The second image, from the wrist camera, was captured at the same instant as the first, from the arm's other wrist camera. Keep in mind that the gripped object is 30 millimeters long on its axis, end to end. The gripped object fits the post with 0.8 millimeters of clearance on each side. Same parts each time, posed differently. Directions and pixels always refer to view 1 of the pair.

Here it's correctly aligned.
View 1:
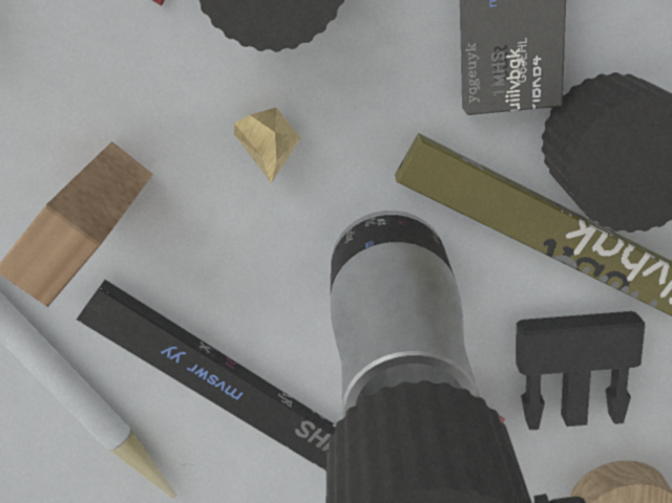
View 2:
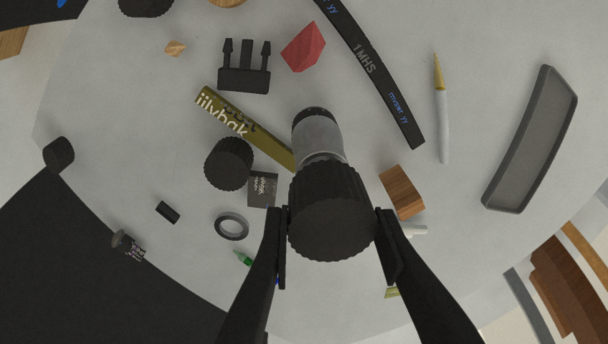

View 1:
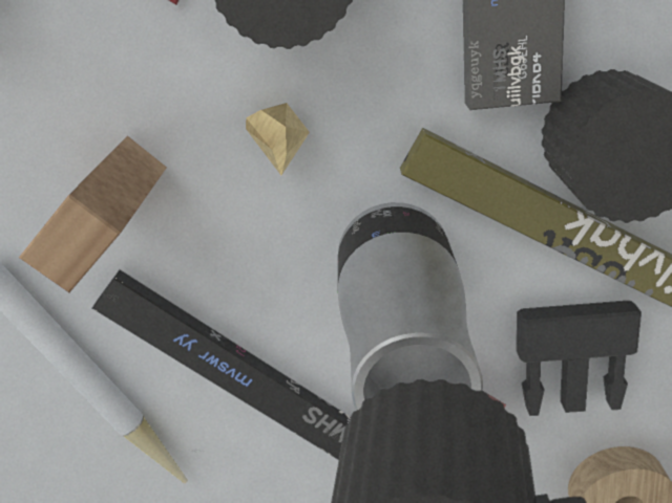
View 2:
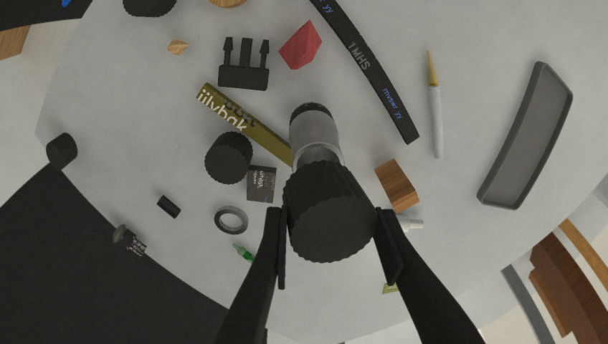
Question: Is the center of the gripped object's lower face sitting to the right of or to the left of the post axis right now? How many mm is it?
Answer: right, 1.2 mm
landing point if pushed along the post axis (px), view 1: [421, 384]
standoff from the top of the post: 24.6 mm

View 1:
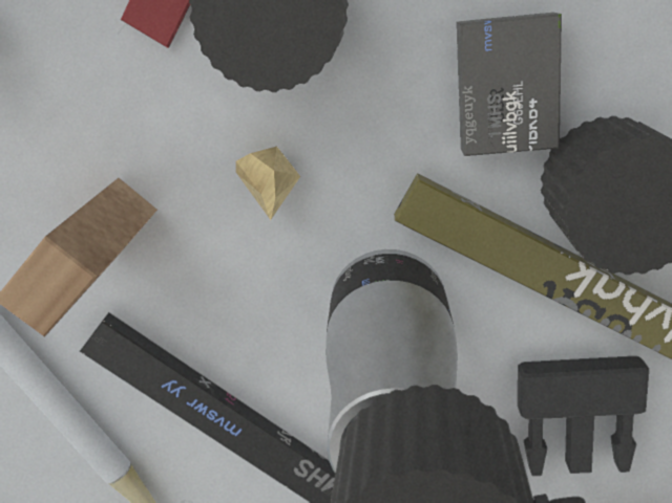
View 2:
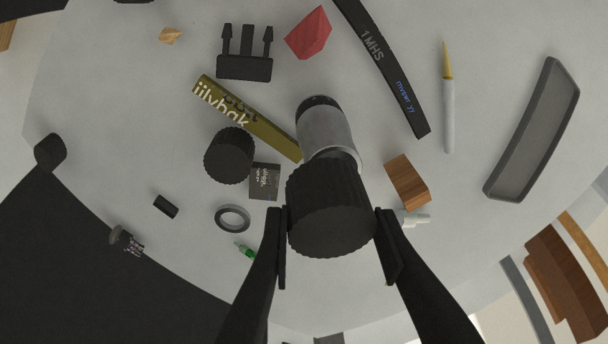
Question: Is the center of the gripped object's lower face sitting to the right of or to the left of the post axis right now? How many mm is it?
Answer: right, 6.8 mm
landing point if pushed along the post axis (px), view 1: [425, 436]
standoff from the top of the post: 10.9 mm
